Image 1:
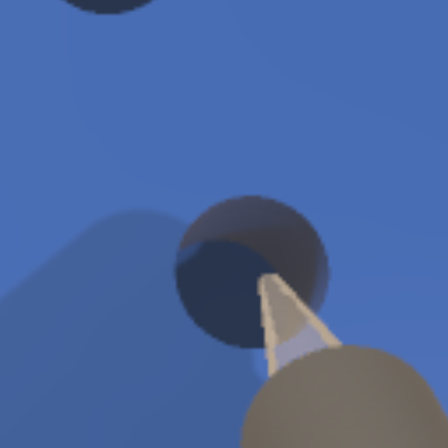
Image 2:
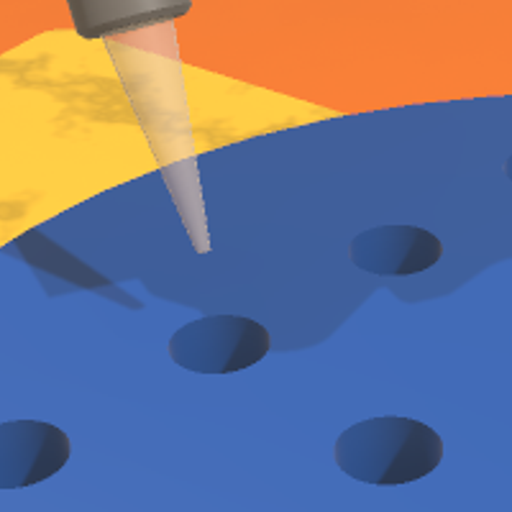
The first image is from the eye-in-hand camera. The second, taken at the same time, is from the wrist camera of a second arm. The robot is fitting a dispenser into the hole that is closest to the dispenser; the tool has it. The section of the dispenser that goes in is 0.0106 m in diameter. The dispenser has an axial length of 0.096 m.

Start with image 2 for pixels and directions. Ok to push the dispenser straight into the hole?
Not yet. Swing the dispenser's top 10° right and 28° to the near side, pivoting on its tip. Move the dispenser 2.8 mm to the near side. Then slide it straight in.
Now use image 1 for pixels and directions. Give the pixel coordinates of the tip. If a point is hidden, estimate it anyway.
(270, 283)
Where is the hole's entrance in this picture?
(251, 272)
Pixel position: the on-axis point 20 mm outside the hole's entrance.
(276, 245)
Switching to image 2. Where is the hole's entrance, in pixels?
(219, 343)
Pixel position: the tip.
(203, 251)
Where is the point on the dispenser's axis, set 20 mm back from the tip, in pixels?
(163, 116)
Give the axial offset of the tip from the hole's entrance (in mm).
14.7 mm
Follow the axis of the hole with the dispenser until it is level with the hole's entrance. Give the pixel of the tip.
(213, 333)
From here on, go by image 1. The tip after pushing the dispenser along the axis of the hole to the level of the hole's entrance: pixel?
(252, 300)
